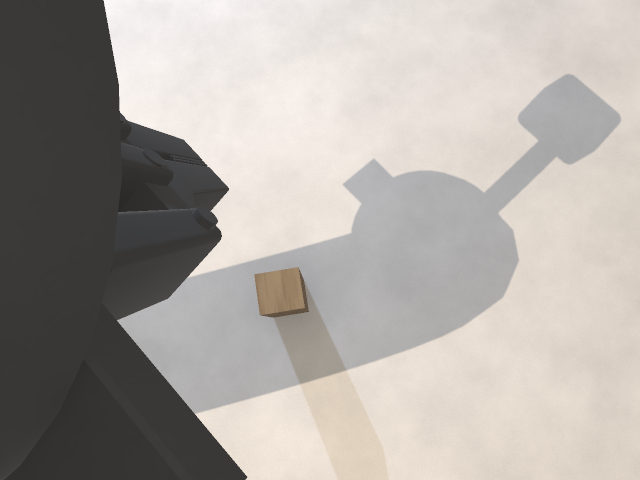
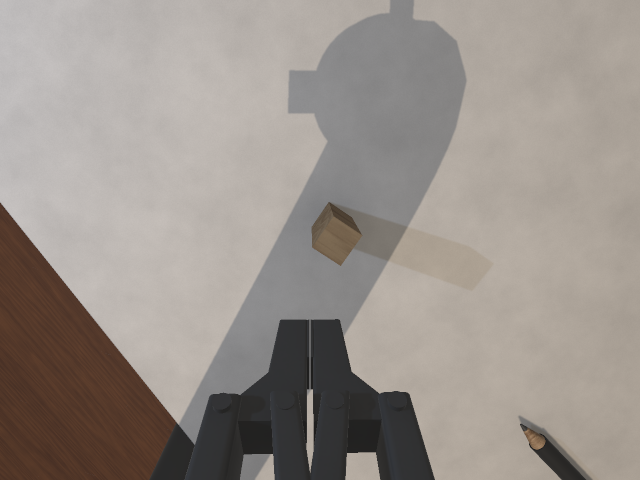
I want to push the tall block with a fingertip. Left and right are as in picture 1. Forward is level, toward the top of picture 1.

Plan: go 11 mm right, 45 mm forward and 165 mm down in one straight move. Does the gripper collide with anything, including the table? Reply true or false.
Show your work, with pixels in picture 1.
Path of the gripper's tip: (187, 184) to (286, 197)
Height above the table: 213 mm to 48 mm
Nothing is in the way.
Answer: false
